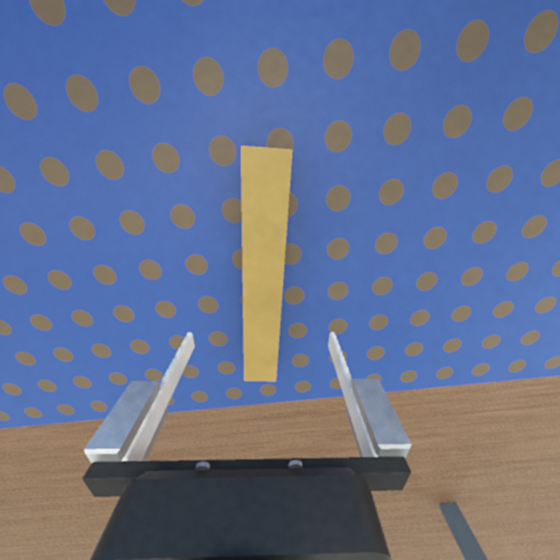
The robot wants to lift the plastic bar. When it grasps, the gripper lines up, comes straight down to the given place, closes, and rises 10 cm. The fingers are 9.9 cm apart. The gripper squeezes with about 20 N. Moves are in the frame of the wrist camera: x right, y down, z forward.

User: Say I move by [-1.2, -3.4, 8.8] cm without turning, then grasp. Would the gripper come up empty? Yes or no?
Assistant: No

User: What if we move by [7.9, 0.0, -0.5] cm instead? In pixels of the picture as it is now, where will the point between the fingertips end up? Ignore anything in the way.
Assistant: [371, 341]

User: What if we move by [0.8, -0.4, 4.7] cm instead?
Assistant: [274, 321]

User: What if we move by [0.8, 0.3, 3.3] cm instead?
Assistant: [274, 332]

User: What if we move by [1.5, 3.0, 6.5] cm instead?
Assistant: [282, 351]

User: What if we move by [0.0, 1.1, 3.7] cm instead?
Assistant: [265, 340]

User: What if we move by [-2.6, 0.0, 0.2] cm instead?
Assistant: [227, 338]

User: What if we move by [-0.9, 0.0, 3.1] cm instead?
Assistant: [254, 329]

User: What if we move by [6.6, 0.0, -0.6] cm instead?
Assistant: [354, 341]
